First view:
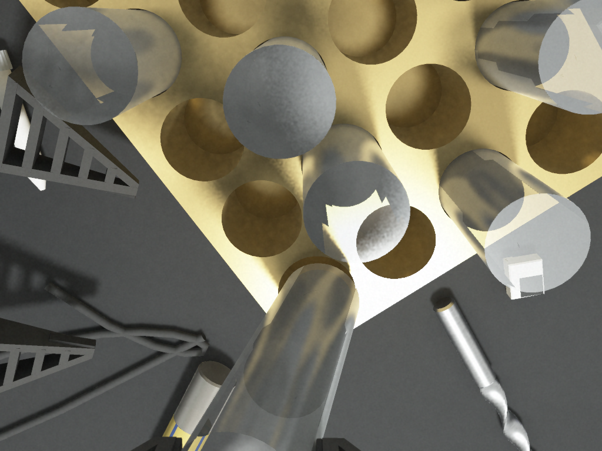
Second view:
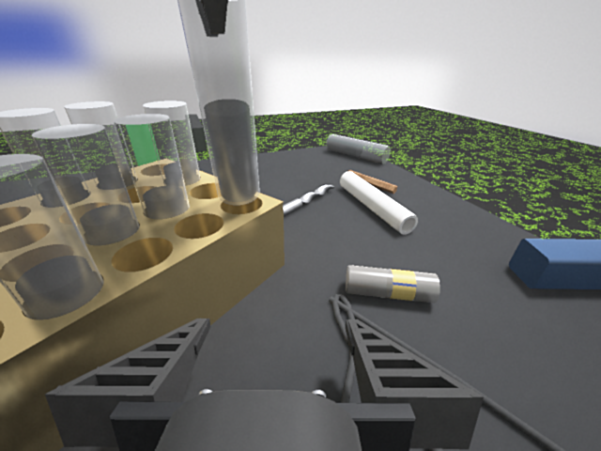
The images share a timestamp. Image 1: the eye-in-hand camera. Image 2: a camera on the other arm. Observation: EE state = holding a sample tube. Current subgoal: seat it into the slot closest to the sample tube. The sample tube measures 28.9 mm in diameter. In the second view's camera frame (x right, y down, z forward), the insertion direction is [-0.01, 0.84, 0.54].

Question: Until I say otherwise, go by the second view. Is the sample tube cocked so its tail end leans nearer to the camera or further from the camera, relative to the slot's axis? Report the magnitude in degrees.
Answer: nearer, 11.6°
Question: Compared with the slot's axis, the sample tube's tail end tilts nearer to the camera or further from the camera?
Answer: nearer
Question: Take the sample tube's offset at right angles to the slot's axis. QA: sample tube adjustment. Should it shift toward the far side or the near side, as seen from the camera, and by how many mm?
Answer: Near side, 1.2 mm
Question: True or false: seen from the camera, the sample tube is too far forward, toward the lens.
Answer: False
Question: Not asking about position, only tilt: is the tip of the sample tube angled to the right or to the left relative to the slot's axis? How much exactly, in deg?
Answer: right, 1.1°
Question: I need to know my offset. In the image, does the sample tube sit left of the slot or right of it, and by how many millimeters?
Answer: Left of it, 1.0 mm
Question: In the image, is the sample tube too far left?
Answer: Yes
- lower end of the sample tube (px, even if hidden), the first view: [320, 299]
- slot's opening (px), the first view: [316, 292]
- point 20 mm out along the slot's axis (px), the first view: [318, 315]
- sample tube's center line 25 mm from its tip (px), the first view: [308, 327]
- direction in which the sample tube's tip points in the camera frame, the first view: [0.20, -0.27, 0.94]
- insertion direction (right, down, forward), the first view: [0.00, -0.31, 0.95]
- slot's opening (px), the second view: [241, 204]
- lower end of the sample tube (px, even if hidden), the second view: [239, 193]
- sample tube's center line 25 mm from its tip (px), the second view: [234, 161]
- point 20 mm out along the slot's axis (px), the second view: [238, 177]
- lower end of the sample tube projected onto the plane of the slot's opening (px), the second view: [240, 203]
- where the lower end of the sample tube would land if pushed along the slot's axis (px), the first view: [320, 290]
